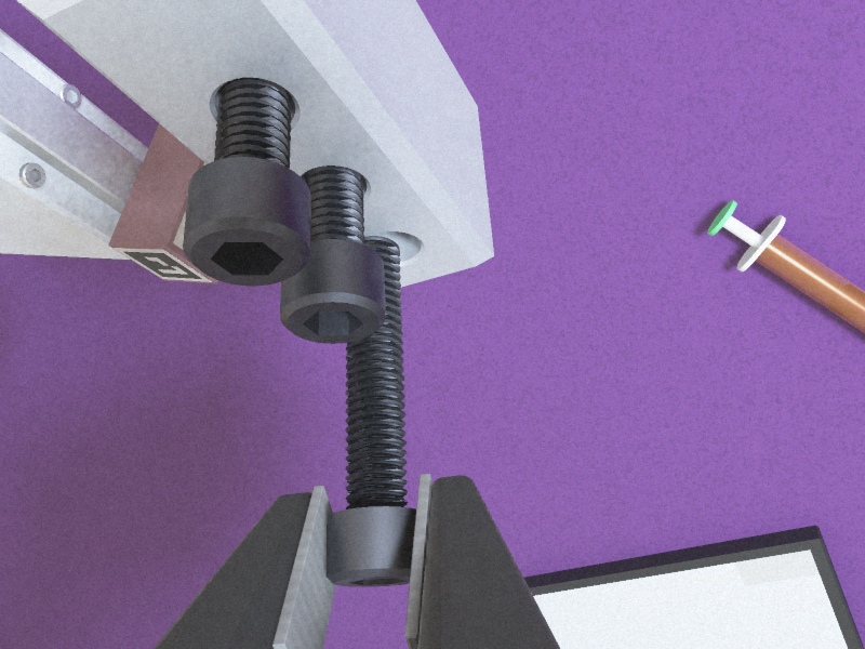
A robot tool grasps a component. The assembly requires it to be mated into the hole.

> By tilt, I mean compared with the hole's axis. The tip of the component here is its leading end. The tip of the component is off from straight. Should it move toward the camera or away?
away
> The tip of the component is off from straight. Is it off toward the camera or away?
toward
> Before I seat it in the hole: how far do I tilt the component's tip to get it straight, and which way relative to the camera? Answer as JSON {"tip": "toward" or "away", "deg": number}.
{"tip": "away", "deg": 2.4}
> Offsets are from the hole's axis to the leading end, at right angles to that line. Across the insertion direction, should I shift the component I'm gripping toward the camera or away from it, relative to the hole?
I should shift it away from the camera.
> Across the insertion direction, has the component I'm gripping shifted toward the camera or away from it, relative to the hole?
It has shifted toward the camera.
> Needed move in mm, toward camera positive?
-1.0 mm
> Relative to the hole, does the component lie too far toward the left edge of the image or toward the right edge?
It lies too far toward the left edge.
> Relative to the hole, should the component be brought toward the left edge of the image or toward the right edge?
It should be brought toward the right edge.
